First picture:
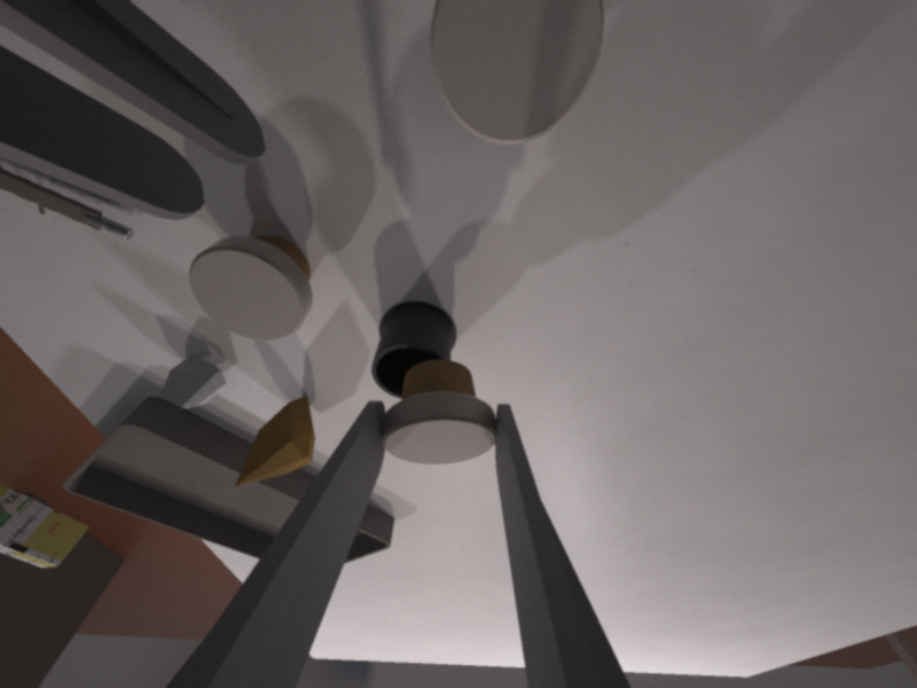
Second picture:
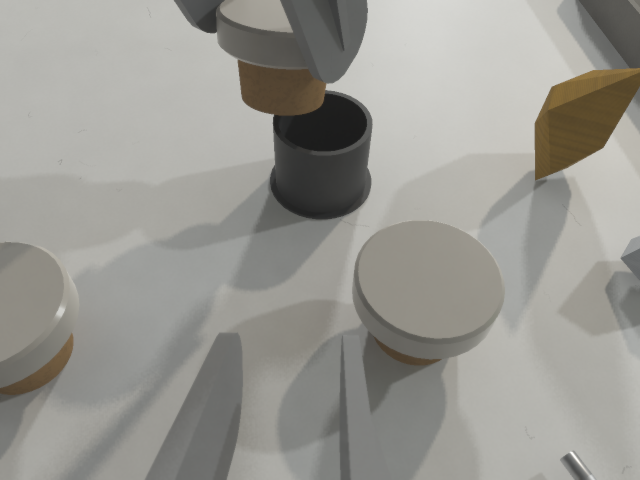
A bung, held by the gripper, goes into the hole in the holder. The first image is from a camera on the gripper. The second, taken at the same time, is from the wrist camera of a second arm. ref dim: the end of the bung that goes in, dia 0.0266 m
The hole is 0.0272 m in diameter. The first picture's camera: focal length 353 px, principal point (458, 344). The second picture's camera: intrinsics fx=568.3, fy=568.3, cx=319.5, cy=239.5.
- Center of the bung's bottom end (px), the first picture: (438, 379)
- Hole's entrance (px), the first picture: (410, 374)
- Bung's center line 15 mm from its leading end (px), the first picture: (439, 416)
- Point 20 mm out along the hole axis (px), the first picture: (403, 414)
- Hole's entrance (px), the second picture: (322, 121)
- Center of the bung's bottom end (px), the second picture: (282, 97)
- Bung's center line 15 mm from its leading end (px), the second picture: (284, 47)
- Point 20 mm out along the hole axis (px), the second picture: (324, 64)
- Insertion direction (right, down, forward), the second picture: [-0.02, 0.62, 0.78]
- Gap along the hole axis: 6.8 mm
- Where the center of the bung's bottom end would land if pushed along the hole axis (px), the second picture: (283, 115)
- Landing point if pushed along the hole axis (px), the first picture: (439, 366)

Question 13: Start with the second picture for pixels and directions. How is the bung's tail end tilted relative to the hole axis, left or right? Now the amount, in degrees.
3 degrees right

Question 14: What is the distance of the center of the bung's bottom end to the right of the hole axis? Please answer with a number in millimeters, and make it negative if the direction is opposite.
-12.1

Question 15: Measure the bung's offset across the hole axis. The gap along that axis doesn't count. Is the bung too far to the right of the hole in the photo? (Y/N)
N

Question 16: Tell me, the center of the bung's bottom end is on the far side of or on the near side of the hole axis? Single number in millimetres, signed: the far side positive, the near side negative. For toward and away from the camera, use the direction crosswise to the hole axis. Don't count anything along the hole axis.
2.7

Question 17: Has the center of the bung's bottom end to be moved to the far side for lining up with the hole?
No

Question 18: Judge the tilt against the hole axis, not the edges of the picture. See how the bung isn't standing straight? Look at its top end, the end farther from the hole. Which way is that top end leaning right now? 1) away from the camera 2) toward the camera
1

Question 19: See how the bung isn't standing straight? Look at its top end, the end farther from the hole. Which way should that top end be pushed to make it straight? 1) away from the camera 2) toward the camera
2
